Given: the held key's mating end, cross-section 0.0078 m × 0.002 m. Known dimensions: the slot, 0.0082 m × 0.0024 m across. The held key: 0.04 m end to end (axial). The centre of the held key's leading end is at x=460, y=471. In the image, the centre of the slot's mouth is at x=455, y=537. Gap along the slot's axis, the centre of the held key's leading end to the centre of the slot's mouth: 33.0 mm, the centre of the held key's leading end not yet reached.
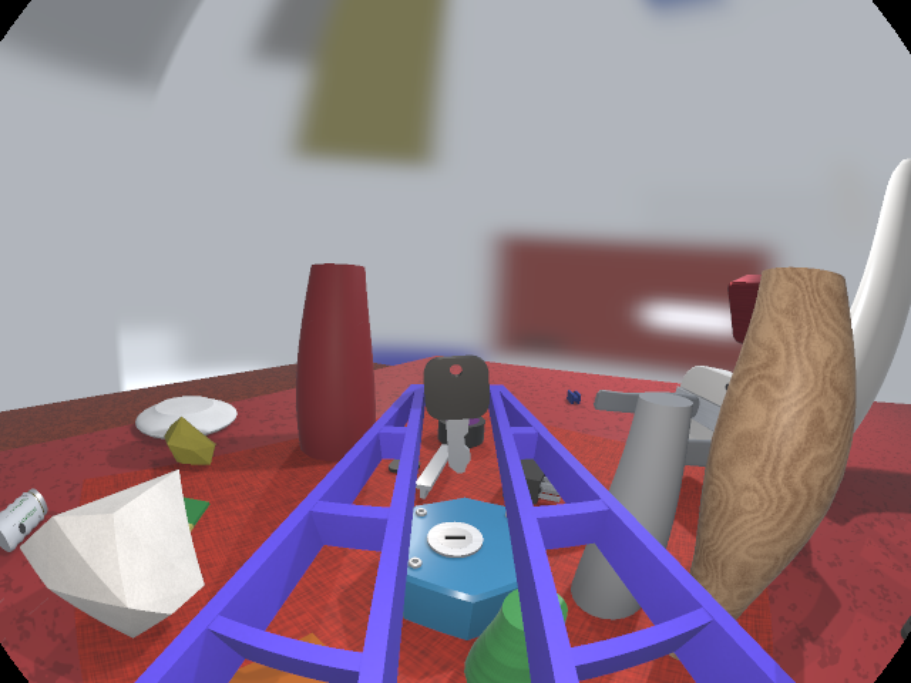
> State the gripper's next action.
Swing the held key's top 6 degrees to the right and 5 degrees further from the camera, pivoting on its leading end. Shift the held key 3.7 mm further from the camera. Then slide it straight in.
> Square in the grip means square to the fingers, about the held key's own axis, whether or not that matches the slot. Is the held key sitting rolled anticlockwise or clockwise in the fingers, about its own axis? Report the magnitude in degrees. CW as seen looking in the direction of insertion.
Unclear from this view: somewhere between 23 degrees clockwise and 6 degrees anticlockwise. I'd look again from closer, or from another side.
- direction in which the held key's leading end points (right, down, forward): [0.05, 0.98, 0.19]
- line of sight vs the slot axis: 51 degrees
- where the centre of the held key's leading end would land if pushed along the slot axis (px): x=455, y=543
